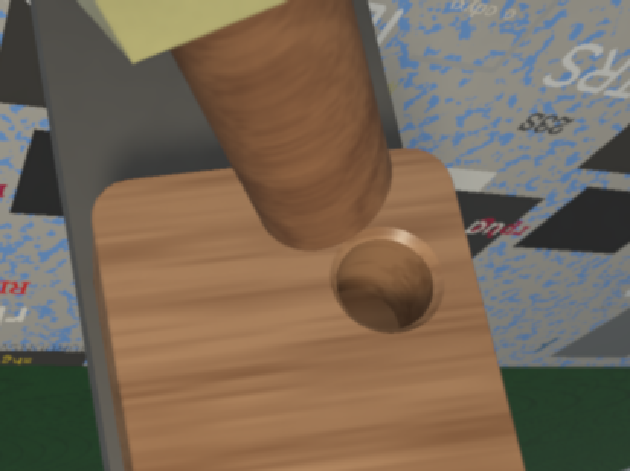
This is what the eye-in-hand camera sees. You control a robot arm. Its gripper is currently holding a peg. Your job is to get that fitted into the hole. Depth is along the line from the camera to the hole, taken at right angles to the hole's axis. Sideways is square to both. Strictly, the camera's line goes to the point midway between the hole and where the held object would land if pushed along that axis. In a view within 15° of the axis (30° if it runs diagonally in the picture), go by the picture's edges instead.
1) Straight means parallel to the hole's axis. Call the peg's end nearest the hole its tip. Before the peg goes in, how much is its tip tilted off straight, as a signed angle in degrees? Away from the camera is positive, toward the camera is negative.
+15°

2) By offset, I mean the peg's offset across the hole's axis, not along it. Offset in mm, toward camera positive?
23 mm

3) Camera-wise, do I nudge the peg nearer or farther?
farther

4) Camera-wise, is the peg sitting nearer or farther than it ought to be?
nearer

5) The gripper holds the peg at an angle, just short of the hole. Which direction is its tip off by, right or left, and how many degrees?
Right, 22 degrees

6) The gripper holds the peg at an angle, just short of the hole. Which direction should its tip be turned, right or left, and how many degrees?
Left, 22 degrees

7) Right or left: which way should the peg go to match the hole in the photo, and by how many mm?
Right, 16 mm

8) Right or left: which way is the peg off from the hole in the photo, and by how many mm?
Left, 16 mm
